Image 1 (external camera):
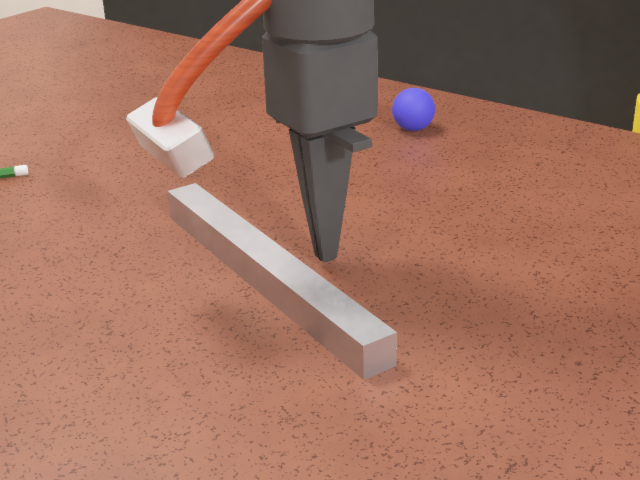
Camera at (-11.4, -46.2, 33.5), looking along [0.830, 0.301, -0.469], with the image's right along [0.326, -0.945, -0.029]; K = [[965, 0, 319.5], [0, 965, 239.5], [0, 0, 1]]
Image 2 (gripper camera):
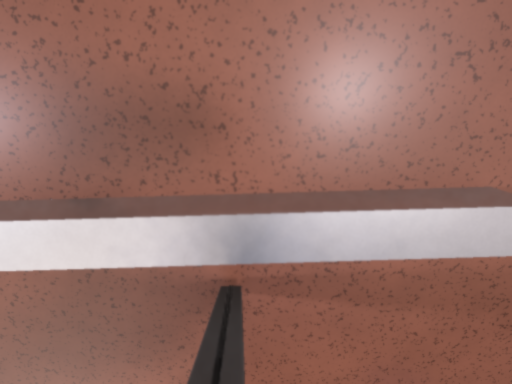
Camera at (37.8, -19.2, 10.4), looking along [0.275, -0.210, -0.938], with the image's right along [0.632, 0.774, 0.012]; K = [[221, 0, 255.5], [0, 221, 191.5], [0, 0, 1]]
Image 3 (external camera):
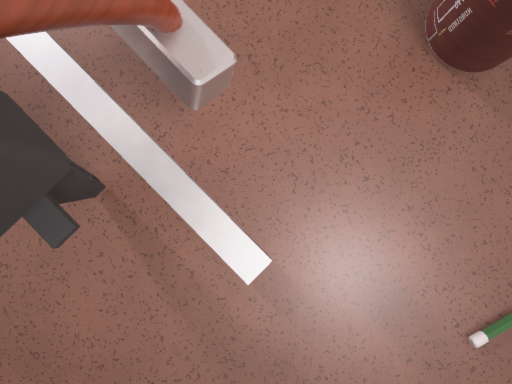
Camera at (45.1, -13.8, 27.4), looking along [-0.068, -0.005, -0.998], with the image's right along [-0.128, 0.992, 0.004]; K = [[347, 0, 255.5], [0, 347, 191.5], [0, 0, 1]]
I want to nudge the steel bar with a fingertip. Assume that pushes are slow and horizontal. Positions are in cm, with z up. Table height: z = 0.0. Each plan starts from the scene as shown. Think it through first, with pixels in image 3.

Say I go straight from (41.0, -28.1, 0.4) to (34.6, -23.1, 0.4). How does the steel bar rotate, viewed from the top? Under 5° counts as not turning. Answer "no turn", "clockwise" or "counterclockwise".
Center of mass: (139, 148)
Path: (81, 140) to (156, 69)
Looking along the push, its line passes 4.0 cm left of the center of mass.
Pushing on the left turns it clockwise.
Answer: clockwise

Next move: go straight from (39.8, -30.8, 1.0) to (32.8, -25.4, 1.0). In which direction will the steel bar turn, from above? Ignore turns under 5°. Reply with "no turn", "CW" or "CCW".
Center of mass: (139, 148)
Path: (45, 119) to (129, 40)
Looking along the push, its line passes 6.8 cm left of the center of mass.
Pushing on the left turns it clockwise.
Answer: CW

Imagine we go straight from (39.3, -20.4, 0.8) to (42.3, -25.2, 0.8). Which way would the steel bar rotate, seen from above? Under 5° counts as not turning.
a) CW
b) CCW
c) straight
Center of mass: (139, 148)
Path: (181, 130) to (113, 159)
Looking along the push, its line passes 0.1 cm right of the center of mass.
That leaves almost no lever to turn it.
Answer: c

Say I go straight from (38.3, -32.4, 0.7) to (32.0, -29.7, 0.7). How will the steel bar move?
Center of mass: (139, 148)
Path: (31, 99) to (77, 25)
Looking along the push, its line passes 9.6 cm left of the center of mass.
Pushing on the left turns it clockwise.
Answer: It slides, and turns clockwise by about 20° (seen from above).
